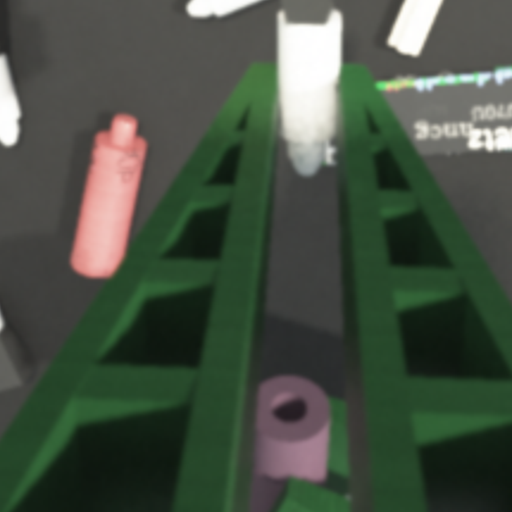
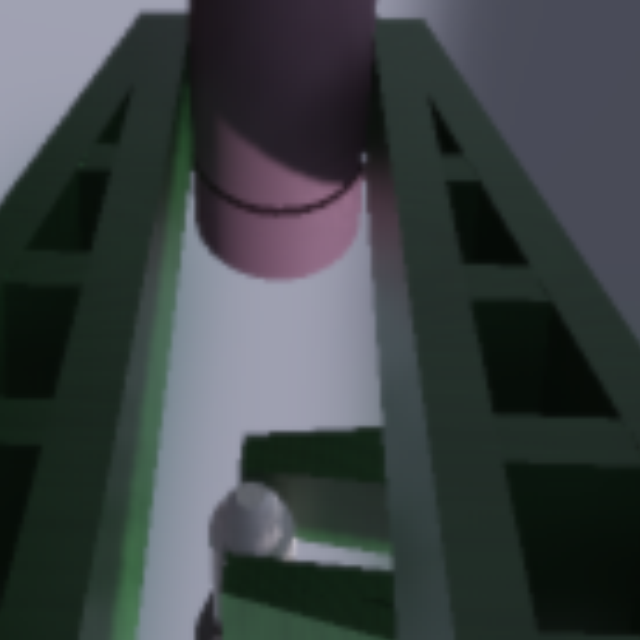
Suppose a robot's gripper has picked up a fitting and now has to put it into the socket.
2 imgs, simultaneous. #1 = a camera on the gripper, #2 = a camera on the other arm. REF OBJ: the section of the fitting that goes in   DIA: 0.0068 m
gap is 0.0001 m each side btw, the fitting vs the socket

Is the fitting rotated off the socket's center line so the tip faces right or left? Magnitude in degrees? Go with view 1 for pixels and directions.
right, 2°
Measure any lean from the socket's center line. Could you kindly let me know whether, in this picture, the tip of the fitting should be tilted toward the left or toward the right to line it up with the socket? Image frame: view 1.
The tip should be tilted toward the left.
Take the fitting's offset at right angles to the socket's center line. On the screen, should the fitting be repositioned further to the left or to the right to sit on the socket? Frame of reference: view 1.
It should be repositioned further to the left.
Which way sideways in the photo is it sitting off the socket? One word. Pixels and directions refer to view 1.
right
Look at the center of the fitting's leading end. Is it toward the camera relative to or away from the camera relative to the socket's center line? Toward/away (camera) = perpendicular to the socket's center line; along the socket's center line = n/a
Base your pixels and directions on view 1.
away
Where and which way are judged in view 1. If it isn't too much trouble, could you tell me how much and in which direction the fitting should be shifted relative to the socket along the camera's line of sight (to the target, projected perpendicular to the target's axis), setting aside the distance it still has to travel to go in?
2.2 mm toward the camera
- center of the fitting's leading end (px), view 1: (306, 170)
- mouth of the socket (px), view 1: (289, 407)
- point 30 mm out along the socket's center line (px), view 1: (296, 274)
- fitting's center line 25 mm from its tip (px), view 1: (309, 36)
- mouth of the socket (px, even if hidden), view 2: (277, 210)
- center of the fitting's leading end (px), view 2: (250, 495)
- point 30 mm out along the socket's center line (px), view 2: (272, 391)
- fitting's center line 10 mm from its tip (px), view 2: (251, 537)
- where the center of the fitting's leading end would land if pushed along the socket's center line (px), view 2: (252, 215)
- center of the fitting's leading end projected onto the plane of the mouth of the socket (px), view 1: (294, 398)
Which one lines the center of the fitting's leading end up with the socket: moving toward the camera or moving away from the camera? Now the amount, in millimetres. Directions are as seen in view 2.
away, 0.7 mm
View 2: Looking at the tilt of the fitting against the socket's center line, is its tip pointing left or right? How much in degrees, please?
left, 1°
